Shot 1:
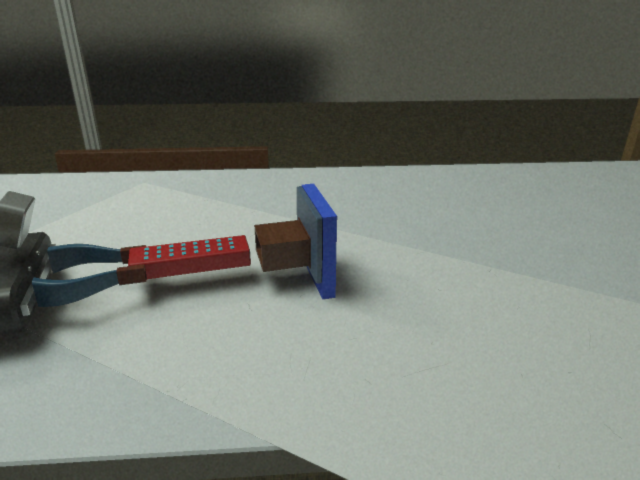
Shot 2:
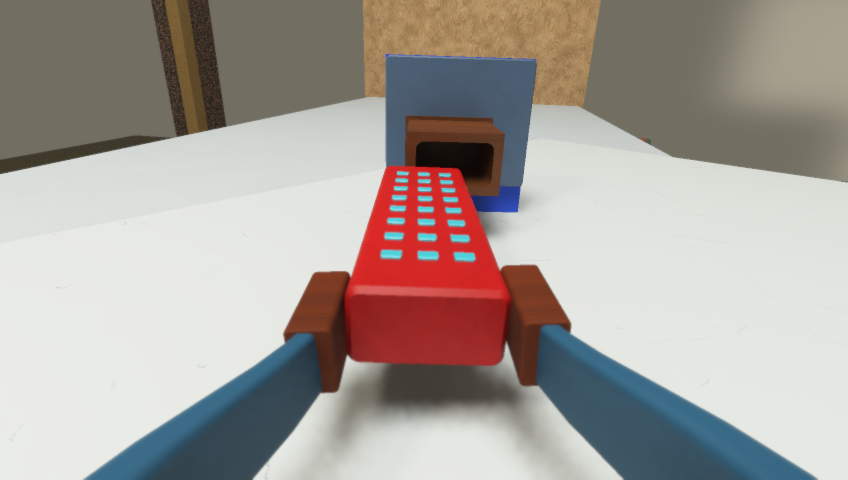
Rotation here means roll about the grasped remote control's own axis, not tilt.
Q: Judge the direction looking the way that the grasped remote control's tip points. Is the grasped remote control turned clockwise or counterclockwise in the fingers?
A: Clockwise
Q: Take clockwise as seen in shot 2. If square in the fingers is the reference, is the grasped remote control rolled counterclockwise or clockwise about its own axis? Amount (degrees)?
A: 4 degrees clockwise
